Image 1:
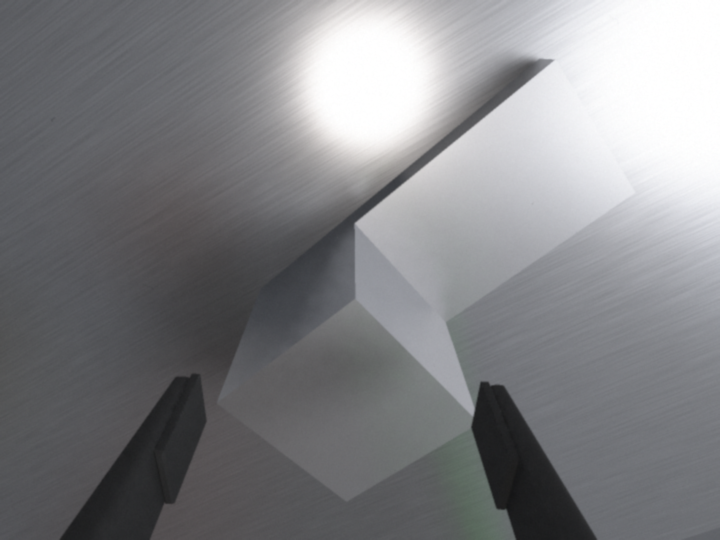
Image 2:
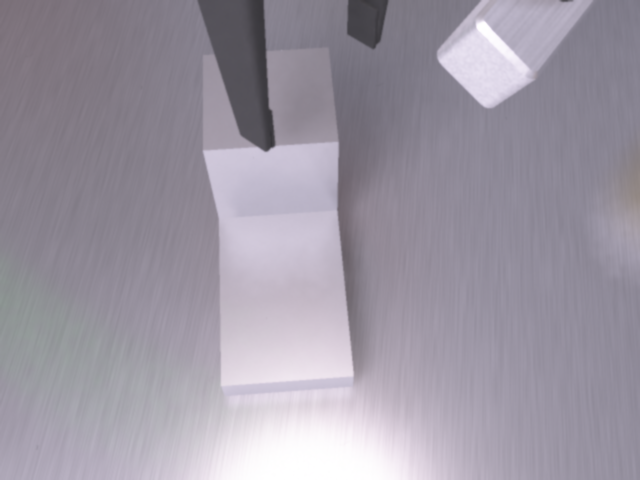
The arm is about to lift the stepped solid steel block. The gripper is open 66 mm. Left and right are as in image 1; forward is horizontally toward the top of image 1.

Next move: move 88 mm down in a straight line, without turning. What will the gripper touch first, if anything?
The stepped solid steel block
